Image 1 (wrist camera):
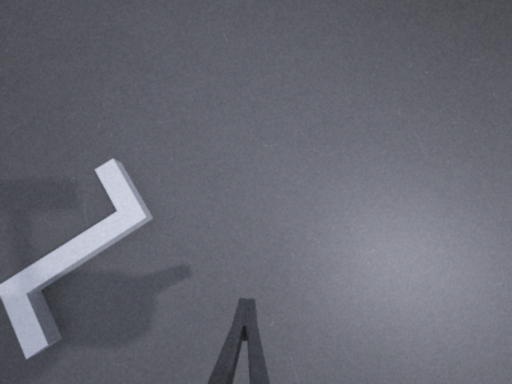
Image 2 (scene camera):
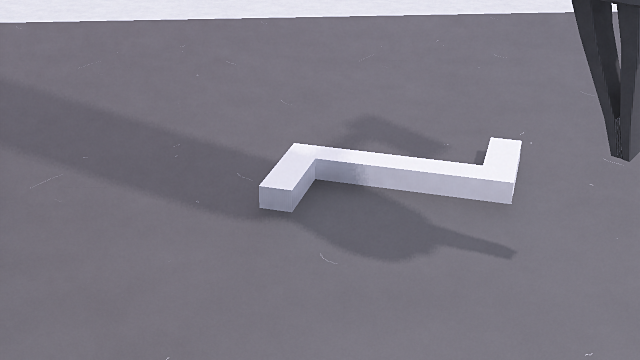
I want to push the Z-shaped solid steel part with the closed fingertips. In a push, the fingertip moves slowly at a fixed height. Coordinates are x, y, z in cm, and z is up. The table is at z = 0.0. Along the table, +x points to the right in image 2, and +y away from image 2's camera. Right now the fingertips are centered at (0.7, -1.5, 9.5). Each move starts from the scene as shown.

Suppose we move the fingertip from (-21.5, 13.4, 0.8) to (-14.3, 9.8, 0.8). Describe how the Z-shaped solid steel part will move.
It slides, and turns counterclockwise by about 20° (seen from above).

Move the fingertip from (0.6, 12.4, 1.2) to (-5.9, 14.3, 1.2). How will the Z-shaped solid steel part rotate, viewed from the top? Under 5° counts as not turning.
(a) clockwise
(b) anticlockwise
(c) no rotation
c

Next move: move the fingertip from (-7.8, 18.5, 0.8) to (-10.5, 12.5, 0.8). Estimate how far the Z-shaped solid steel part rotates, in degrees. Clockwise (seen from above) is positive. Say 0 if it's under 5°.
0

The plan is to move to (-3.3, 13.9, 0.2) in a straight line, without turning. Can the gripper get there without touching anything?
No

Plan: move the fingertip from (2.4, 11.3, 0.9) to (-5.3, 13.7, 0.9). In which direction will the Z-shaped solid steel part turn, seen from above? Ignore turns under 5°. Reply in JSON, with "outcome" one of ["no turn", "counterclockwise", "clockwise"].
{"outcome": "no turn"}

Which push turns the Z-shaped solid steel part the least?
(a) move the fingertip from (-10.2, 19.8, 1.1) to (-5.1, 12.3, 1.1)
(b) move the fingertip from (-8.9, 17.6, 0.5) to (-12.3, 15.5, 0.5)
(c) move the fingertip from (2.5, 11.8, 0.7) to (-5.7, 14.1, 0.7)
(c)

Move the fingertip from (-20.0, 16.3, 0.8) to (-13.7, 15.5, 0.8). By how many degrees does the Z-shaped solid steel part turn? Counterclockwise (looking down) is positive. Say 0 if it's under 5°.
0

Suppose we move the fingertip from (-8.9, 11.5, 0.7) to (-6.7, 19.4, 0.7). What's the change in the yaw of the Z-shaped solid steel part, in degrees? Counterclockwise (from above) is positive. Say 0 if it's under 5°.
28

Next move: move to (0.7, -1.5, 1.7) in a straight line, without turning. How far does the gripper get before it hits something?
All the way

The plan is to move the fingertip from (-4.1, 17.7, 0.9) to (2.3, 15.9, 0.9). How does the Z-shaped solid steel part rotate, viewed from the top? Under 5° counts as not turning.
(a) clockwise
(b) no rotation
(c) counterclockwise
a

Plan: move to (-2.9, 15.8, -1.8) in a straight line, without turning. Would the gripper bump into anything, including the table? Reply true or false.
true

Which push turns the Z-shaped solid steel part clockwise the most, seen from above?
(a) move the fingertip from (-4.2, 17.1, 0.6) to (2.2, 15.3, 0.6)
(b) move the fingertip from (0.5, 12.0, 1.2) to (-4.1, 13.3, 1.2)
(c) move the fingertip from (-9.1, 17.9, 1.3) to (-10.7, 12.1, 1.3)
(a)

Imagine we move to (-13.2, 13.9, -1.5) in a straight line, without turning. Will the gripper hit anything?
Yes.
